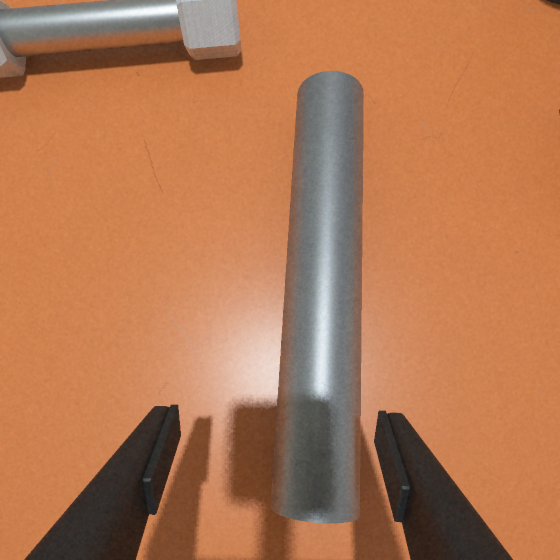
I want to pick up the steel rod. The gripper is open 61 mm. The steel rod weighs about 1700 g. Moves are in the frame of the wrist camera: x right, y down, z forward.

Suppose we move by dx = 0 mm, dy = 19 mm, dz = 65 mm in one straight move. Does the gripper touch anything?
Yes

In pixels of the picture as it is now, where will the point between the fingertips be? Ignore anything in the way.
[278, 415]

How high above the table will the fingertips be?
5 mm
